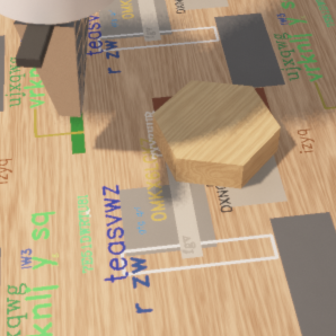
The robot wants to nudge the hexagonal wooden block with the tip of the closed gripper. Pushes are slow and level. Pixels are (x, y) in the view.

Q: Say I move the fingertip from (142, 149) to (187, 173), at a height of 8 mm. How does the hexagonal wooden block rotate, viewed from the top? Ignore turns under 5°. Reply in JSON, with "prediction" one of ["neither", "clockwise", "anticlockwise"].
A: {"prediction": "anticlockwise"}
